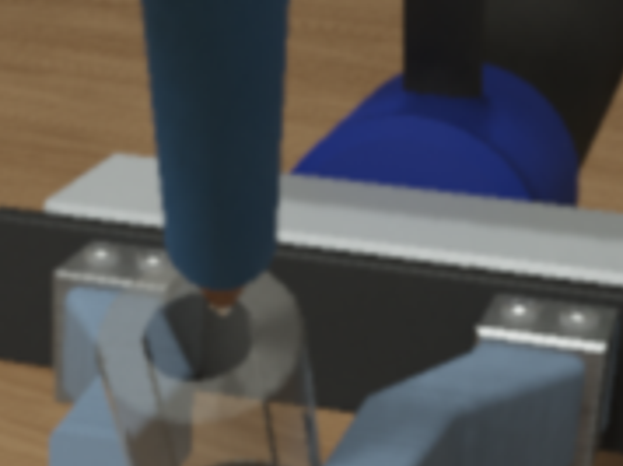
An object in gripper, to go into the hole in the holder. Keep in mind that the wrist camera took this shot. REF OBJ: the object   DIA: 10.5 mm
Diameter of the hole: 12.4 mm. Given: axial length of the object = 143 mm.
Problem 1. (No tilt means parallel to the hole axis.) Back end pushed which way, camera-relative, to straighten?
Away from the camera.
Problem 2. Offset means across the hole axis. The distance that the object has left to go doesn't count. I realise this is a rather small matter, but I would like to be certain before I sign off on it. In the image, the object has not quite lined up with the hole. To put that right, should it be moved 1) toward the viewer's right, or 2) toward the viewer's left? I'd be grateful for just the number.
2
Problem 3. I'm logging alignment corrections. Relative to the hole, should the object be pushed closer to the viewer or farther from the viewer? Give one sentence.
It should be pushed farther from the viewer.
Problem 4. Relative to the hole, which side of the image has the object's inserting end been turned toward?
Left
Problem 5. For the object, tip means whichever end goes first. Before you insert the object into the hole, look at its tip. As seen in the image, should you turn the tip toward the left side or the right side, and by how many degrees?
The right side, 3 degrees
